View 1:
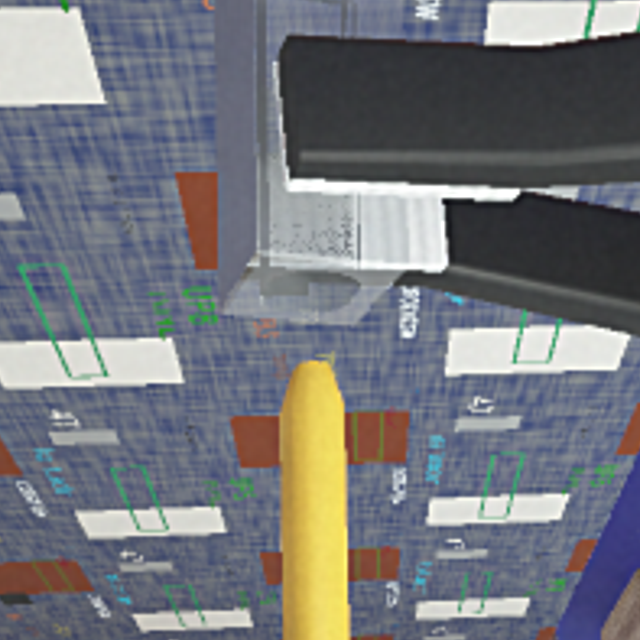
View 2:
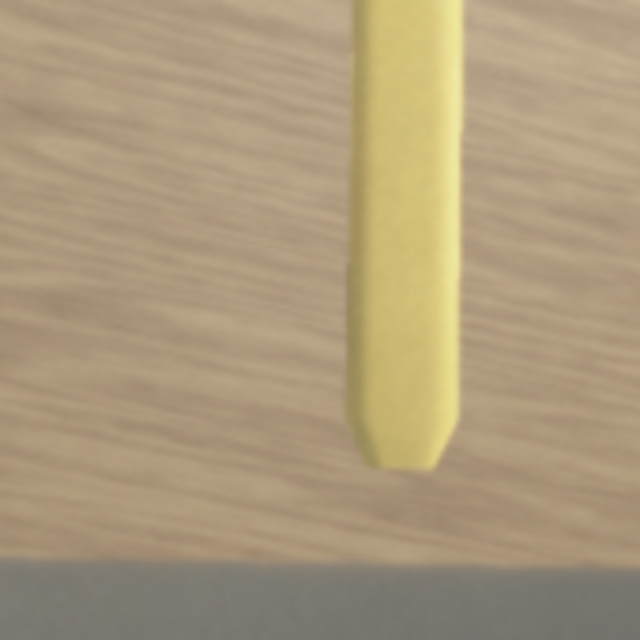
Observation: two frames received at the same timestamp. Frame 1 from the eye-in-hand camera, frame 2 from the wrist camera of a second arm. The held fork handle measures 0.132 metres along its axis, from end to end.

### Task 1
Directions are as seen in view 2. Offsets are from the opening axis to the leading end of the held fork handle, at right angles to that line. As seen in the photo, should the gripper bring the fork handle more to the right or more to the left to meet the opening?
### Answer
It should bring it more to the left.
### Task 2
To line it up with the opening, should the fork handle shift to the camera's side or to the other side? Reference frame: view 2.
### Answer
the camera's side
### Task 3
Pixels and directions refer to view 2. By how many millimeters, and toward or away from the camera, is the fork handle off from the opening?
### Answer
2 mm away from the camera.
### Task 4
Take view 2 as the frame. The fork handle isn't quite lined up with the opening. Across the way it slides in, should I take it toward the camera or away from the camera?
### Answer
toward
